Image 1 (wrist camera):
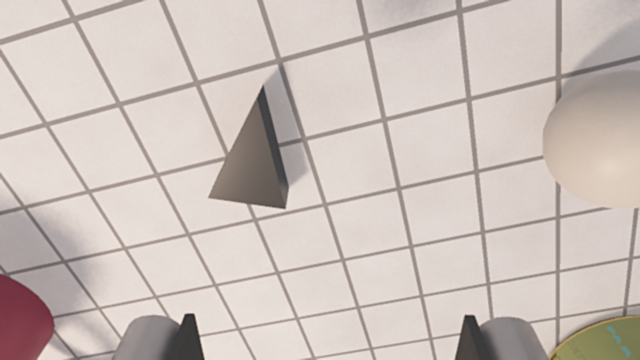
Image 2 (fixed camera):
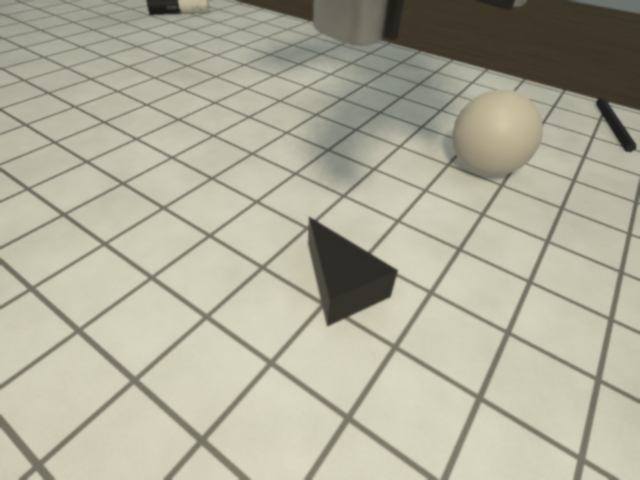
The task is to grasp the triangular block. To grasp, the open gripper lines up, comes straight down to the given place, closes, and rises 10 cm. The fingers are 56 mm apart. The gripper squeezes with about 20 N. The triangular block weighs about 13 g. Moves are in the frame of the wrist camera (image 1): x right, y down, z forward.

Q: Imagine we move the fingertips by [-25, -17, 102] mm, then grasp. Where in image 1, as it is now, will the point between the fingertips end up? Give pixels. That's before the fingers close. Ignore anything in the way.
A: [268, 223]

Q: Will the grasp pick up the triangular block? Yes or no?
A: No

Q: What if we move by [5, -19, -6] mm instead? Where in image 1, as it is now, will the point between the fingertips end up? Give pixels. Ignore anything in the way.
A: [355, 266]
